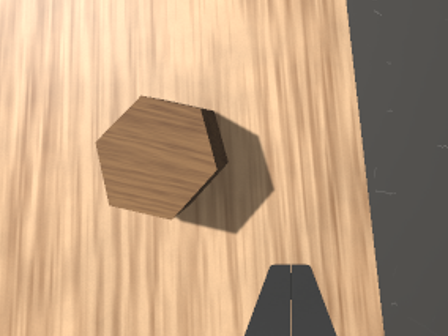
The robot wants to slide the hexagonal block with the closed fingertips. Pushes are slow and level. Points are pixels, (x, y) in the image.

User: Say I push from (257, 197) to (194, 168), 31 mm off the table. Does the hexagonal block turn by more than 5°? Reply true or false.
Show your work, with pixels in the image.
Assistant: In the image, it goes mostly left.
The center of mass is at (167, 153). Projected to the push's height, it's at (161, 154).
The push's line passes through the center of mass.
Pushing left, through the center of mass, slides it with almost no turn.
Answer: false
